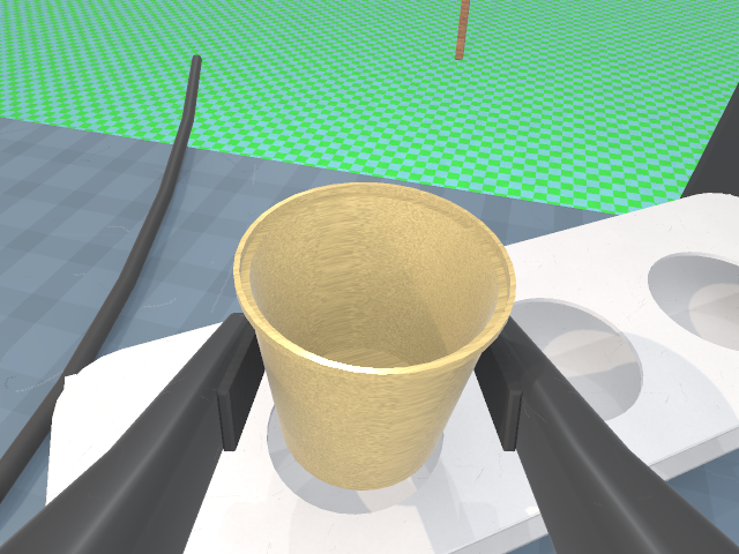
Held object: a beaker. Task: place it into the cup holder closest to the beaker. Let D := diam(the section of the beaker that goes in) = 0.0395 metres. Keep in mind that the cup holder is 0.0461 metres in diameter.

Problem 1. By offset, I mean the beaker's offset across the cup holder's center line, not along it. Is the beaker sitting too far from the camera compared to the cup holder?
No
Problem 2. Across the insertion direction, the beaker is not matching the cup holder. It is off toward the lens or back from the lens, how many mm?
Toward the lens, 2.1 mm.
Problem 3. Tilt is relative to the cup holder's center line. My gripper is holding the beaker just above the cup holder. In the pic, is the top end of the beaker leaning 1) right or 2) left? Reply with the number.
1
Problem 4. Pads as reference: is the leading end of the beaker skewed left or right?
Left
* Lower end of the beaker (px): (361, 411)
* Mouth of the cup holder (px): (355, 424)
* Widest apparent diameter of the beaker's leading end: 161 px
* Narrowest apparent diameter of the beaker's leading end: 141 px
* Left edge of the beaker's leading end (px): (280, 411)
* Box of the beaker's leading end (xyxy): [280, 347, 440, 490]
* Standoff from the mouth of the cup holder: 9.8 mm
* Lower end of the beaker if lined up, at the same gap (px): (354, 403)
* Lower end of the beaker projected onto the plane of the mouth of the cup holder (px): (361, 431)
